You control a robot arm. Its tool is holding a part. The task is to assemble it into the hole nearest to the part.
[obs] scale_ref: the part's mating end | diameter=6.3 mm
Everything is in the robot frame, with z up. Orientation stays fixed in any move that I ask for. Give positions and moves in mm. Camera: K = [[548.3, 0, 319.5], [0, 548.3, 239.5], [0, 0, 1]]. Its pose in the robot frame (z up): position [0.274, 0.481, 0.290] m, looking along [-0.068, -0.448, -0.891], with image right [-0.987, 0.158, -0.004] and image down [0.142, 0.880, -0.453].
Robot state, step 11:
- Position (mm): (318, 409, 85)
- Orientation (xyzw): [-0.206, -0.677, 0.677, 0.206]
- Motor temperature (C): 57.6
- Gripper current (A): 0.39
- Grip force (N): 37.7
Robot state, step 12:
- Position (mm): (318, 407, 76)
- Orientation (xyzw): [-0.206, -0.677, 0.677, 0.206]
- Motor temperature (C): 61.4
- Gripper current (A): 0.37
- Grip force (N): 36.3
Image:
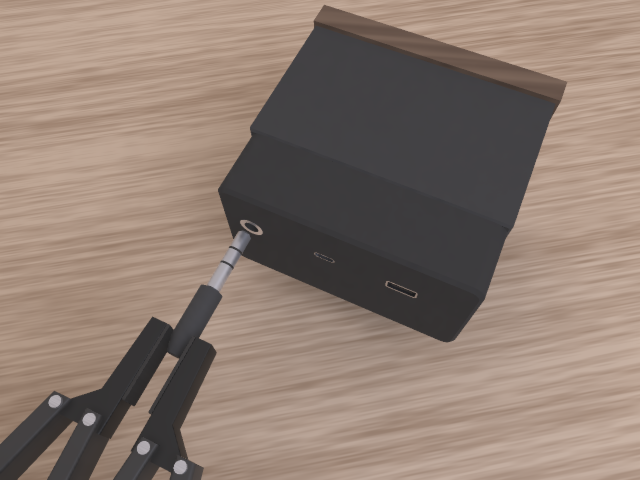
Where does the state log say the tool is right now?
(318, 407, 76)
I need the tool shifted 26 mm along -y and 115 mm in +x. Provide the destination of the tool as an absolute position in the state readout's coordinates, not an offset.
(433, 381, 76)
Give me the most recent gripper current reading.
0.37 A
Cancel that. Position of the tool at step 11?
(318, 409, 85)
